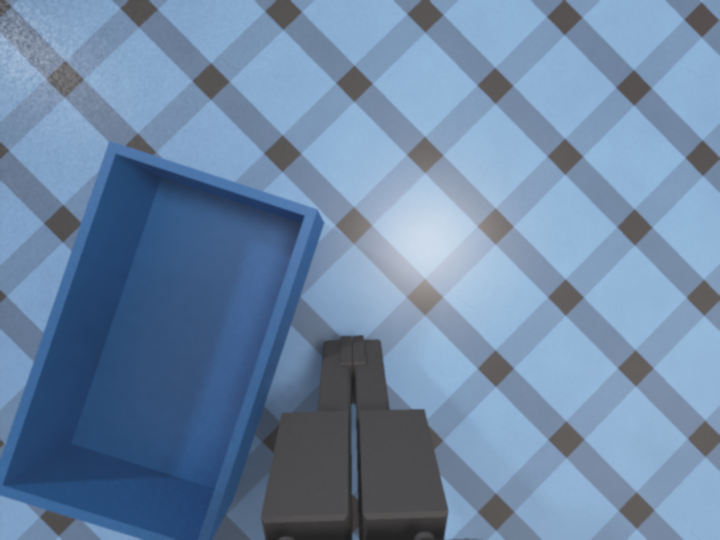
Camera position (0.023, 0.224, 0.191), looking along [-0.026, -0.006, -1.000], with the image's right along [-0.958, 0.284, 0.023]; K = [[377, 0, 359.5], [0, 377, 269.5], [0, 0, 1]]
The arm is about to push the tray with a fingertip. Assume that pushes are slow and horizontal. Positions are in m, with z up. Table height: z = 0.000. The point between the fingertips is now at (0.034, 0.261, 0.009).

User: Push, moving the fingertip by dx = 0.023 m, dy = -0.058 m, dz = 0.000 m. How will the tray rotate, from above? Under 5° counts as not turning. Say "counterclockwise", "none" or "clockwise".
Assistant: counterclockwise

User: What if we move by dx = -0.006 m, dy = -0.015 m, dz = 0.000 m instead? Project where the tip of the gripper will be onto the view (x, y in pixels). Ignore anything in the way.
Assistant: (355, 321)

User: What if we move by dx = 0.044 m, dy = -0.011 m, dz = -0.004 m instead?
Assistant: (259, 357)
